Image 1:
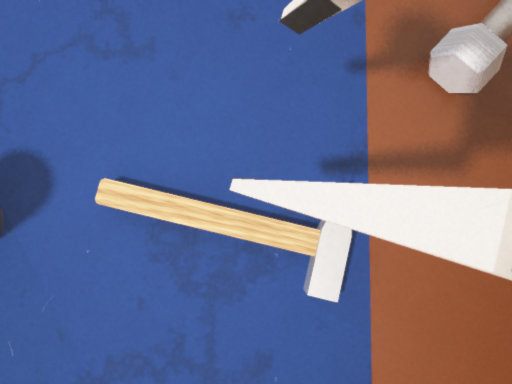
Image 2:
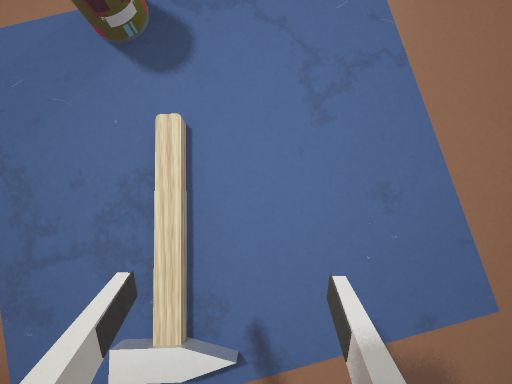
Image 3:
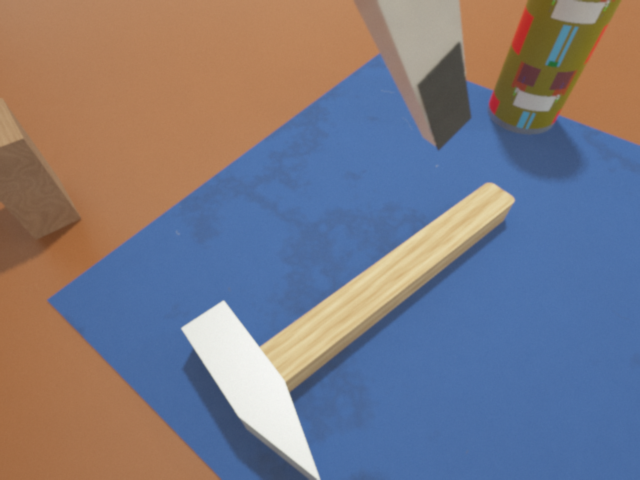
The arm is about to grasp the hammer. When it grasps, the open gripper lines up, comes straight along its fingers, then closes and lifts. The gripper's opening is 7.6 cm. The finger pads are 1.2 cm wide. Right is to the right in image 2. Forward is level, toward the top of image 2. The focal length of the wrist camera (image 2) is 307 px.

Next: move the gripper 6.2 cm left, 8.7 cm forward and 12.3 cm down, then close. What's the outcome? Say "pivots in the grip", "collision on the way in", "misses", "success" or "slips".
pivots in the grip

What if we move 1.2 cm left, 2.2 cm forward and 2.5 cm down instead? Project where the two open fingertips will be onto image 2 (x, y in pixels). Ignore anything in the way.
(133, 229) and (289, 232)

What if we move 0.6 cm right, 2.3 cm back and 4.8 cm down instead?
(178, 314) and (320, 317)

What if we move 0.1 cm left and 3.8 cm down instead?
(161, 272) and (308, 274)

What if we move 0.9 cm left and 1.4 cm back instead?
(109, 321) and (304, 324)
